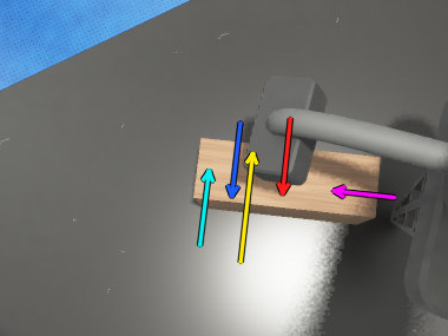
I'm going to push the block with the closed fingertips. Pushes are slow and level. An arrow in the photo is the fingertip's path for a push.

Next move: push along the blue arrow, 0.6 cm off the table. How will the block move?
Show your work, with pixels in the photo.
The push goes from [240, 122] to [231, 195].
In the photo, it goes mostly down.
The center of mass is at [284, 184]. Projected to the push's height, it's at [283, 189].
The push's line passes left of the center of mass.
Pushing down, left of the center of mass, turns it counterclockwise.
Answer: It slides, and turns counterclockwise by about 35° (seen from above).
